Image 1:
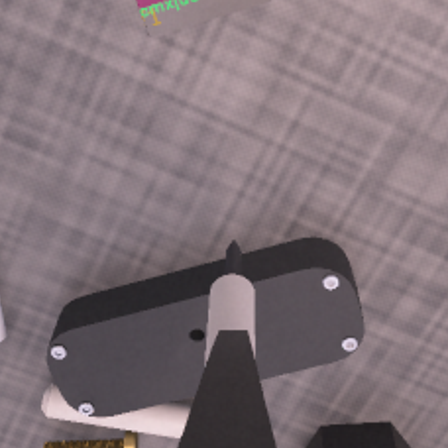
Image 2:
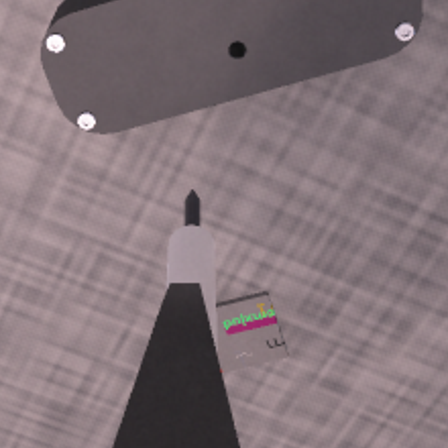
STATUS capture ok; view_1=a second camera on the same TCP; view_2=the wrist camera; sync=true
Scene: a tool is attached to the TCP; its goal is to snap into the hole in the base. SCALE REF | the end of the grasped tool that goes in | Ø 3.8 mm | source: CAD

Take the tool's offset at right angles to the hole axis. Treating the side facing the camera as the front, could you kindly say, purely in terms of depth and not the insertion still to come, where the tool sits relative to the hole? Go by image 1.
In front of it
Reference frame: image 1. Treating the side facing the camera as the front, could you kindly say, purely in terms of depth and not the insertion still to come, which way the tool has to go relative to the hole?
Toward the back
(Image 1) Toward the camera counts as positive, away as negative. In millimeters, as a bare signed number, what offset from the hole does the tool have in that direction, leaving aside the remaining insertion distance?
34.8
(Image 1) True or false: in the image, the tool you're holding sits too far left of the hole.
False
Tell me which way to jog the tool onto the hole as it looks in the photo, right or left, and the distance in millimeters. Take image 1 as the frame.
Left, 8.2 millimeters
